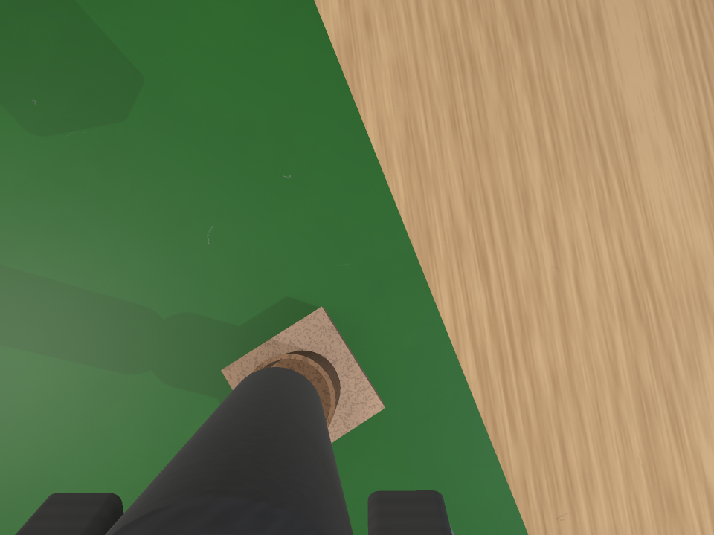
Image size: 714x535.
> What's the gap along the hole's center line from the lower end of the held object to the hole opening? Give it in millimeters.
Hard to tell from nearly end-on: roughly 17 to 34 mm. A look from the side would help.
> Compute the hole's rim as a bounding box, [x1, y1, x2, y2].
[246, 358, 330, 445]
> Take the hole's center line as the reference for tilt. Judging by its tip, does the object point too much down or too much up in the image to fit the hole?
up
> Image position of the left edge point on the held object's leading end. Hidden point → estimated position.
(233, 415)
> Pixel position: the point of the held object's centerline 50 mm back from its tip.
(261, 469)
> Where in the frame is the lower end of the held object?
(275, 414)
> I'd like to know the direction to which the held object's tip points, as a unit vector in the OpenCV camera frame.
[-0.11, 0.09, 0.99]
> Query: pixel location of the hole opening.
(288, 401)
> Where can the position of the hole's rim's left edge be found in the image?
(246, 401)
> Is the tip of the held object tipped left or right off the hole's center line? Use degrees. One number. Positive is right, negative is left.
-7
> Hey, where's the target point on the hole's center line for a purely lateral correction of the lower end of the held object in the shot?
(278, 410)
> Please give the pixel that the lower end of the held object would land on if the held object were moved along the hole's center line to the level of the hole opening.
(285, 405)
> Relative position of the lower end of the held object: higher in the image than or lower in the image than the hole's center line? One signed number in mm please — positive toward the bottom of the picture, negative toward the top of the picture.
1.1
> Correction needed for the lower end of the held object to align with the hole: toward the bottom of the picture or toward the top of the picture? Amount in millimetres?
Up, 1.1 mm
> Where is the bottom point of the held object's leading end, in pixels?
(274, 456)
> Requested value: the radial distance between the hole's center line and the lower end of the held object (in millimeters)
1.5 mm
